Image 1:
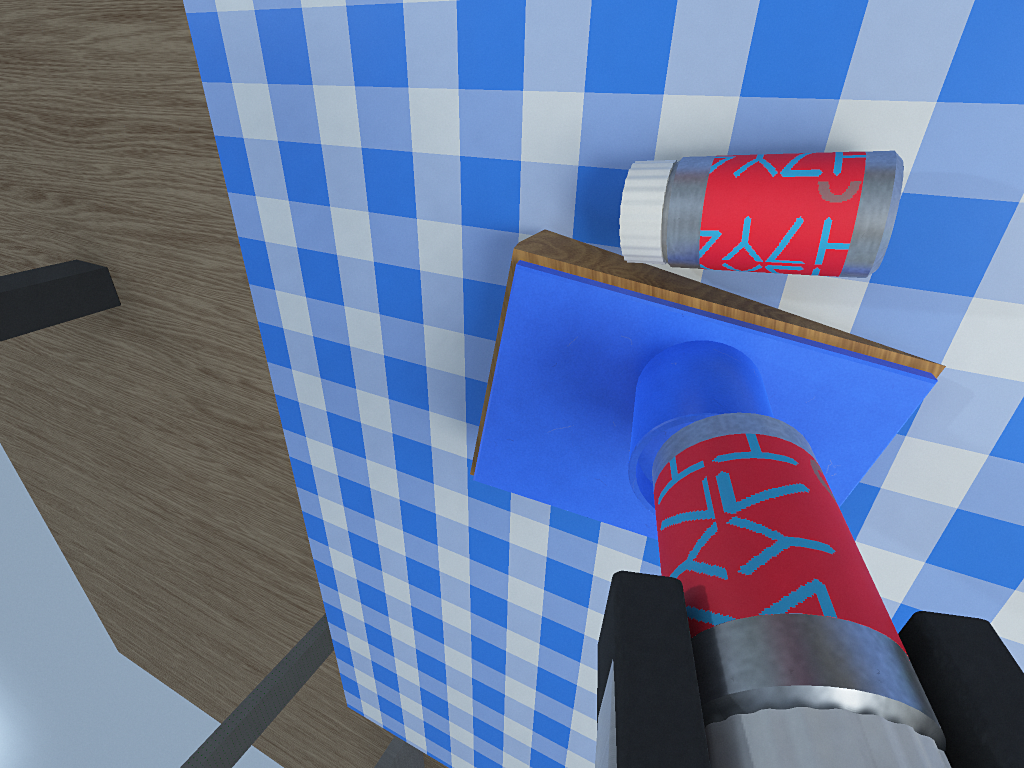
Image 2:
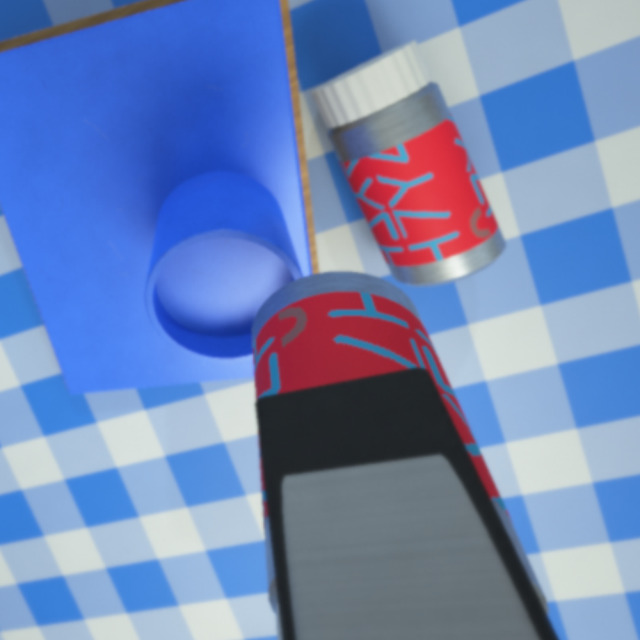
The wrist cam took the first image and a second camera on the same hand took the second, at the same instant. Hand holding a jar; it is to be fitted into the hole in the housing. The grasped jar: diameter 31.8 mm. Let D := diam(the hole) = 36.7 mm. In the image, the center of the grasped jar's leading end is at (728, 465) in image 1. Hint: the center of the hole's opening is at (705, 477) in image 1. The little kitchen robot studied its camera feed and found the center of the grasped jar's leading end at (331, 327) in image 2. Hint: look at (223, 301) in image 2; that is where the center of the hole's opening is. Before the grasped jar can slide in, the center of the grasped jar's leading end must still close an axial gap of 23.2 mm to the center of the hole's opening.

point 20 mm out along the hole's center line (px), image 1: (709, 530)
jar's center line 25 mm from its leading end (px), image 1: (754, 565)
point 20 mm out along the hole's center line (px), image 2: (226, 349)
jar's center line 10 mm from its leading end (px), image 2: (339, 362)
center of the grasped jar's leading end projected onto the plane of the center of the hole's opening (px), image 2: (311, 272)
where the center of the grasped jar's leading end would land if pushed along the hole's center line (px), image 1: (719, 407)
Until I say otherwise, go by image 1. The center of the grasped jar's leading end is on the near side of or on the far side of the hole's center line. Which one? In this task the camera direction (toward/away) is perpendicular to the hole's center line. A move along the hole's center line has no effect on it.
near side
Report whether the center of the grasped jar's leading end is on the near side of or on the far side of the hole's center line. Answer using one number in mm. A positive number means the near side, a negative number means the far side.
+22
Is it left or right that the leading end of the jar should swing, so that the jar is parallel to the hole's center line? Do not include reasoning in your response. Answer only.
right
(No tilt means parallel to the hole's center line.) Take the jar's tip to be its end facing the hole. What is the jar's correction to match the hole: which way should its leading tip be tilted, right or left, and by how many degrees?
Right, 4 degrees
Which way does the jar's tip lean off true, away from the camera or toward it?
Toward
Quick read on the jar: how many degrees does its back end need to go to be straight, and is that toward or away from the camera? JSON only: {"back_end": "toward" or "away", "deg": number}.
{"back_end": "toward", "deg": 6}
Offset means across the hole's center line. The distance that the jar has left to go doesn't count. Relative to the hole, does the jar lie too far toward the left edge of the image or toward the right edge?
It lies too far toward the right edge.
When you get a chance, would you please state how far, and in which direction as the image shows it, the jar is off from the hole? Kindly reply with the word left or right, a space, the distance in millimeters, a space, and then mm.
right 5 mm
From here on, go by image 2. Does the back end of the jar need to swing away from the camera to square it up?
No
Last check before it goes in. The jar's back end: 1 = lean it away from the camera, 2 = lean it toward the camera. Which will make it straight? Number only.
2
